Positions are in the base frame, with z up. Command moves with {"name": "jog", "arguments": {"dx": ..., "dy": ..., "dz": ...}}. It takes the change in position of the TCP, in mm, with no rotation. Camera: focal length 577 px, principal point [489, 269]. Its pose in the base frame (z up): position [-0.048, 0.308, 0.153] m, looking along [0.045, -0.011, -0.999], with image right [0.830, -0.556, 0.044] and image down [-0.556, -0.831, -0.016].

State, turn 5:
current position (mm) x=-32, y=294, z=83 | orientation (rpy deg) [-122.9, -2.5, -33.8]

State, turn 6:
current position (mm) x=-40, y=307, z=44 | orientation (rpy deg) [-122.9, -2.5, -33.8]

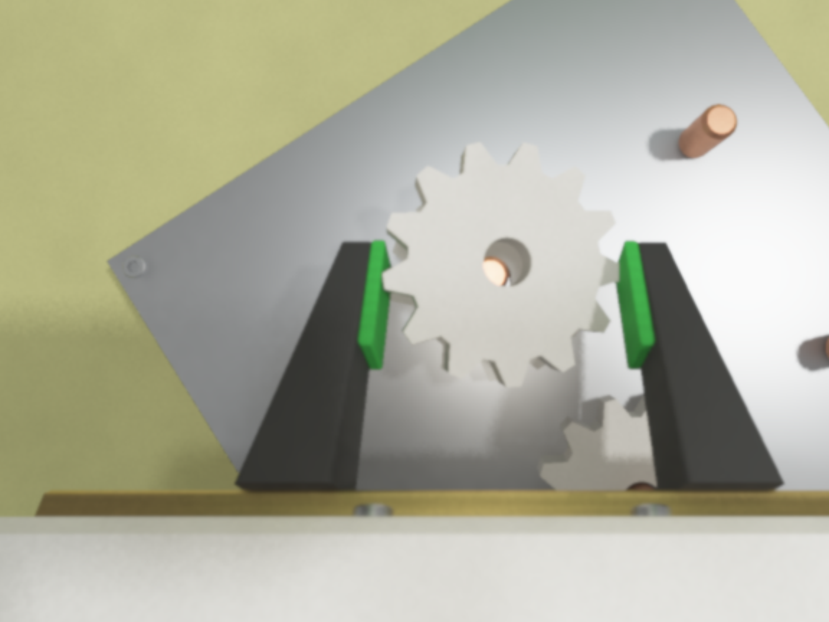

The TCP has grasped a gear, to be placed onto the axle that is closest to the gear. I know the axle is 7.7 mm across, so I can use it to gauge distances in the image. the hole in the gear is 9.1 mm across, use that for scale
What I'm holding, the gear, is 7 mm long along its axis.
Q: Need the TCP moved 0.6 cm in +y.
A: {"name": "jog", "arguments": {"dx": 0, "dy": 6, "dz": 0}}
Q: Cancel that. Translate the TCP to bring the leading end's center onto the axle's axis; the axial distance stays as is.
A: {"name": "jog", "arguments": {"dx": -2, "dy": 0, "dz": 0}}
